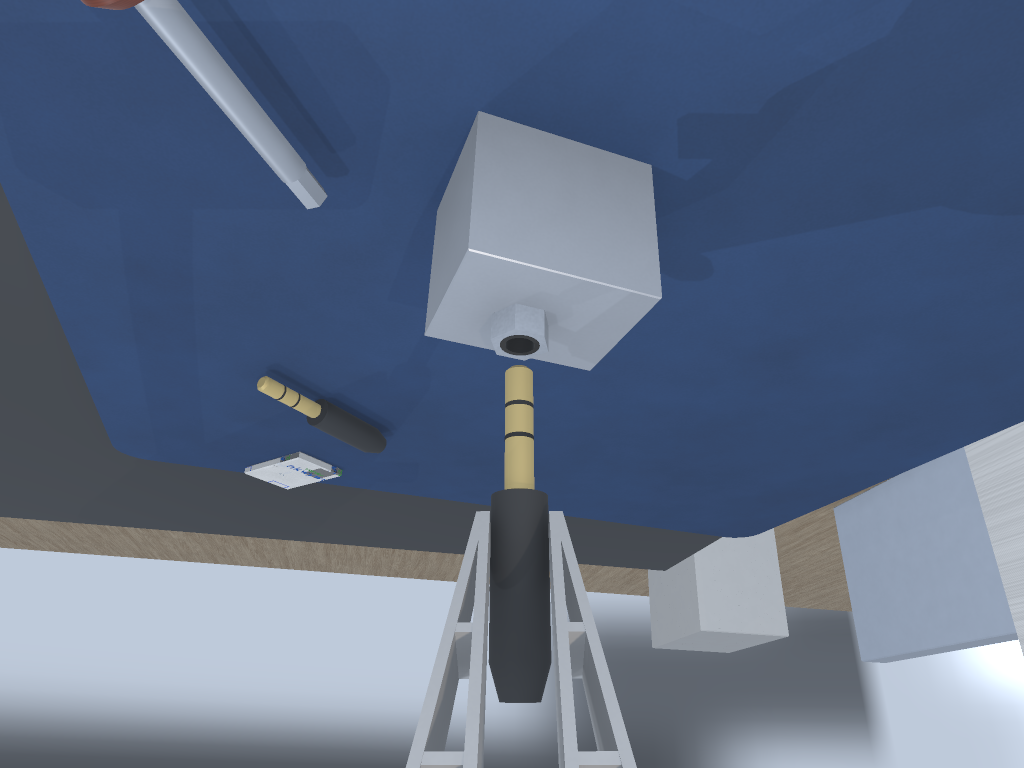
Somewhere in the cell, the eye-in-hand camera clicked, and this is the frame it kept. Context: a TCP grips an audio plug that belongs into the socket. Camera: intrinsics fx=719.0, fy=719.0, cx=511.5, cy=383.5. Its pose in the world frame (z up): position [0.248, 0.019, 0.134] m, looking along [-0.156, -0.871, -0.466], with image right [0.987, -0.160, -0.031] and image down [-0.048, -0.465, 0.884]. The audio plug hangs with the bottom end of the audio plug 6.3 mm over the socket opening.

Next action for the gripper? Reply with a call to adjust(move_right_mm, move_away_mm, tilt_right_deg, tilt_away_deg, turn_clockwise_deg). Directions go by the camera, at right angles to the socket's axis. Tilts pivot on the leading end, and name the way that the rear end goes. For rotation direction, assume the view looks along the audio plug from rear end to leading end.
adjust(0.0, -0.1, -2, -3, 0)
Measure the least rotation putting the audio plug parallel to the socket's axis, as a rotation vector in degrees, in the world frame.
[-3, -1, 0]
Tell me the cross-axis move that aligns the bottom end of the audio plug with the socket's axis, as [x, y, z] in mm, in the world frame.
[0.0, 0.0, 0.0]
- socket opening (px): [519, 345]
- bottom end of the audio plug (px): [519, 369]
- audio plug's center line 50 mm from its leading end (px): [519, 593]
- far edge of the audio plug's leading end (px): [518, 373]
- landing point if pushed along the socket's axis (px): [519, 345]
